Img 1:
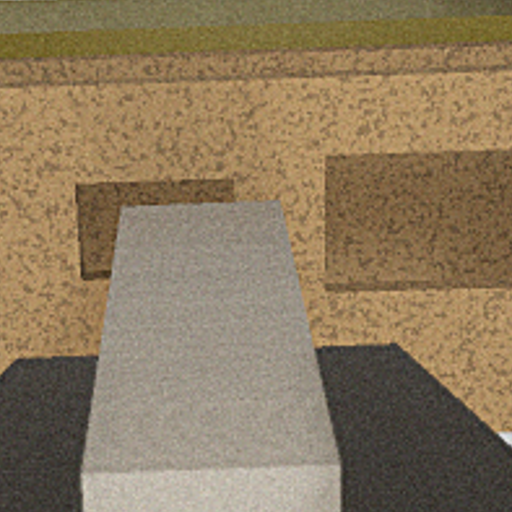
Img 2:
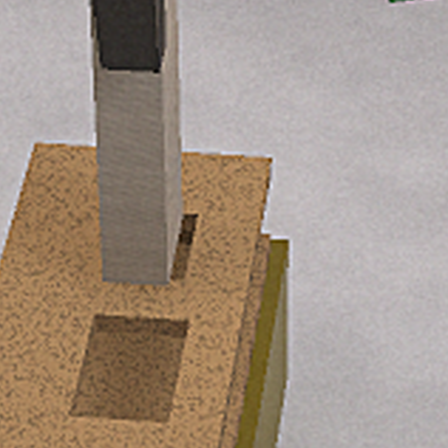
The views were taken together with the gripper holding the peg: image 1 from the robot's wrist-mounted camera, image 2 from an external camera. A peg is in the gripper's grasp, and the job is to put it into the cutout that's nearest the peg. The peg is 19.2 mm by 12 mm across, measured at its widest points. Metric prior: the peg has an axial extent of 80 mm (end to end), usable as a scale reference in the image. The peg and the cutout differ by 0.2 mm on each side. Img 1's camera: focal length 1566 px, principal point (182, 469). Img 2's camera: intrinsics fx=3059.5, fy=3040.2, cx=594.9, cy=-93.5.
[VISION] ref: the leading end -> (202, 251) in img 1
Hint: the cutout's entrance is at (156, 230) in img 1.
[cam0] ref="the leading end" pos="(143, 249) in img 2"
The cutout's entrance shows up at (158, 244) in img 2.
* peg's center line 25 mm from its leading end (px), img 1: (204, 315)
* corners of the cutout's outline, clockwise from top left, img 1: (74, 183), (233, 178), (236, 276), (81, 280)
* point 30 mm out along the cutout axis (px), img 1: (140, 303)
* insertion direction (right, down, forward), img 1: [0.04, -0.40, 0.92]
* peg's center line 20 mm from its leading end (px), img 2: (140, 166)
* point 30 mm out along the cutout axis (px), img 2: (155, 117)
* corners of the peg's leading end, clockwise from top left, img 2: (118, 213), (182, 217), (168, 286), (102, 282)
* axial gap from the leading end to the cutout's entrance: 4 mm
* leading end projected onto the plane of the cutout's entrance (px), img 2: (143, 263)
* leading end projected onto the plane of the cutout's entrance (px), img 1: (203, 244)
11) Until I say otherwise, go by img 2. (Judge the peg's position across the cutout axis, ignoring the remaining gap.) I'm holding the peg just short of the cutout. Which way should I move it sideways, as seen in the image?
Right.
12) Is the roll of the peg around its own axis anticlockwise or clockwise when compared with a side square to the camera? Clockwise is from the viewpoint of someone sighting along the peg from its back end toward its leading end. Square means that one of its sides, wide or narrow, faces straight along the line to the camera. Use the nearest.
clockwise
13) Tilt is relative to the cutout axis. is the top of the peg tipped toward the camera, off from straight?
yes
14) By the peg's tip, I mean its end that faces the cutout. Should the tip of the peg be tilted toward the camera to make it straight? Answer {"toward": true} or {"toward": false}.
{"toward": true}
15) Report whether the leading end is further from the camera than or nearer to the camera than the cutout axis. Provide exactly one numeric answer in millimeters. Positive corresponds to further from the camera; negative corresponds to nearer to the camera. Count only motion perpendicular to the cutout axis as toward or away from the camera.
-5
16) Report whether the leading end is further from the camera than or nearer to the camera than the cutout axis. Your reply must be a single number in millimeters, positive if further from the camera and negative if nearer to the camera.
-5
